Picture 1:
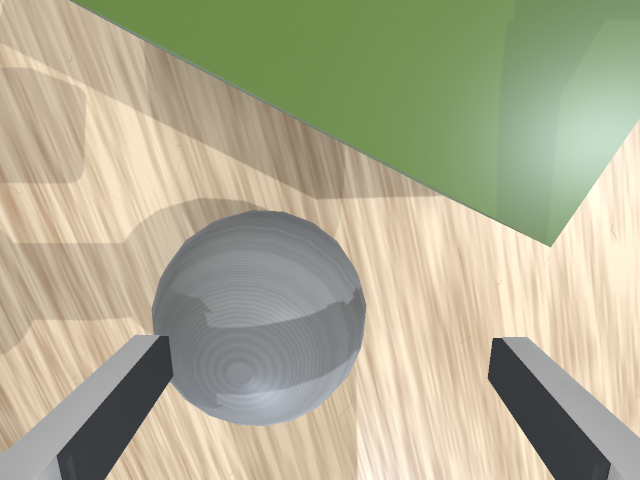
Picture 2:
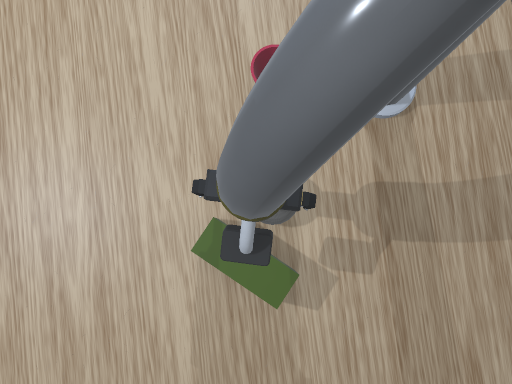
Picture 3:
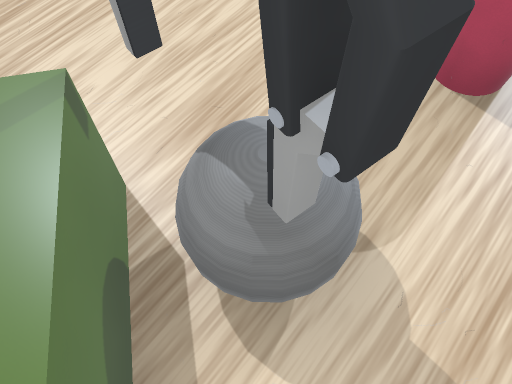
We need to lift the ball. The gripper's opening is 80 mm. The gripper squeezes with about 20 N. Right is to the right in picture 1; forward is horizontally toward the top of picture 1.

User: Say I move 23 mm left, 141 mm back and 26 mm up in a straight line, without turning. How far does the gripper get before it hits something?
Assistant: All the way
